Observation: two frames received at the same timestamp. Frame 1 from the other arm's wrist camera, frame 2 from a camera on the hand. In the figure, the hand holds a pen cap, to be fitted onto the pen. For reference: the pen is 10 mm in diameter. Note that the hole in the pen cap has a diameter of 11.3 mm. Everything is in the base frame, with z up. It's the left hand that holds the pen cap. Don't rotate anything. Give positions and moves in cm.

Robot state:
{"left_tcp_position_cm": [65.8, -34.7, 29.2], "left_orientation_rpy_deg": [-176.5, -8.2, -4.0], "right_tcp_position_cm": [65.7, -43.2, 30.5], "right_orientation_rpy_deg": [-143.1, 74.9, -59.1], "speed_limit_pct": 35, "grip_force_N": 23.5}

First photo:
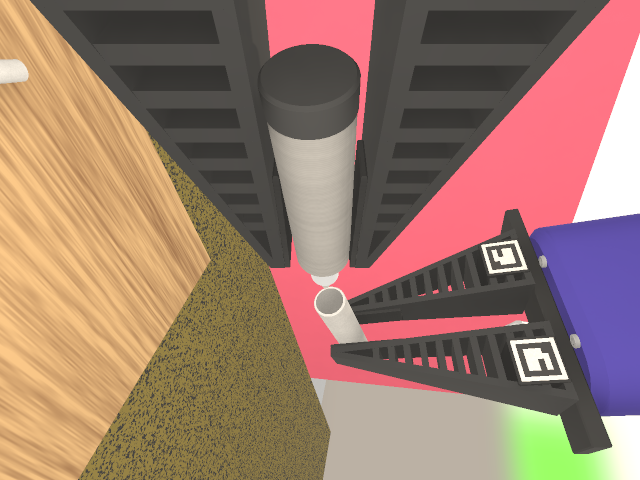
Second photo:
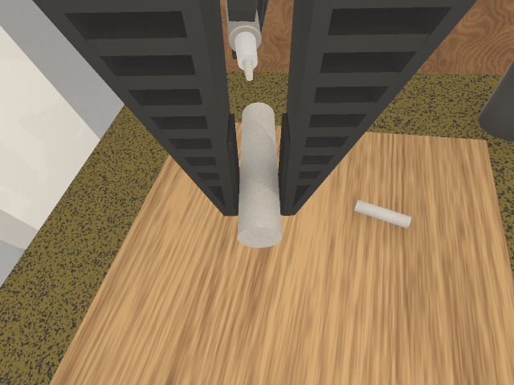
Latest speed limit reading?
35%

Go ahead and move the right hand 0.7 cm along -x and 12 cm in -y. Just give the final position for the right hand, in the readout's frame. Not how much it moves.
[65.0, -55.2, 30.5]
